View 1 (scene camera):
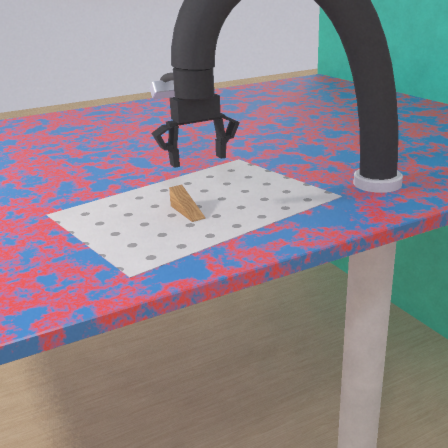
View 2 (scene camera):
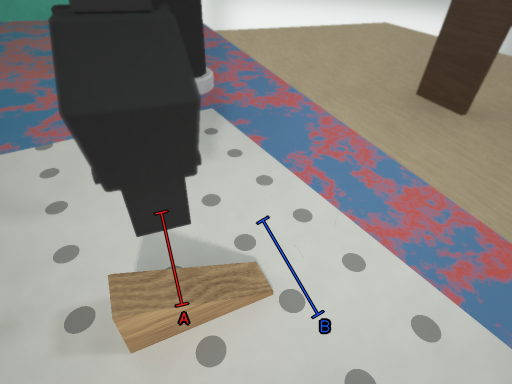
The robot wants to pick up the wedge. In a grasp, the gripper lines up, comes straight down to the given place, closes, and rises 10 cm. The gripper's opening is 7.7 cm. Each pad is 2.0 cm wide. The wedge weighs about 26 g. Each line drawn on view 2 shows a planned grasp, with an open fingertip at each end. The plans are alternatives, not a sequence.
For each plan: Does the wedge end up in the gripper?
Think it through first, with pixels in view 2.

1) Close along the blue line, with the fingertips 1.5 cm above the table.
Open fingertips: (262, 220) and (317, 314)
Way in: clear.
Between the pads: nothing. They close 3.2 cm to the side of it.
Answer: No.

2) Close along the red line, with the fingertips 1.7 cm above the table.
Open fingertips: (161, 212) and (181, 304)
Way in: a finger hits the wedge at (161, 310).
Answer: No.
